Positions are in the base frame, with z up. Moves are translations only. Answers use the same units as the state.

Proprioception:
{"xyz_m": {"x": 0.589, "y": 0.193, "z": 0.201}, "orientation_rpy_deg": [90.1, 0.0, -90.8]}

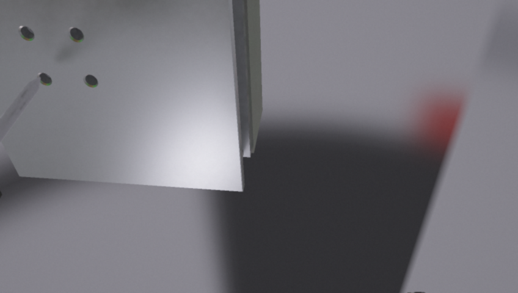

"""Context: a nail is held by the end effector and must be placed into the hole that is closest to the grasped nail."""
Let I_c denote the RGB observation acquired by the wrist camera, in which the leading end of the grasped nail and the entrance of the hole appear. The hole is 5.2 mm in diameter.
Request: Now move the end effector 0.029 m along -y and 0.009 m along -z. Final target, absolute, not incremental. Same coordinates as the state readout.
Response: {"x": 0.589, "y": 0.164, "z": 0.192}
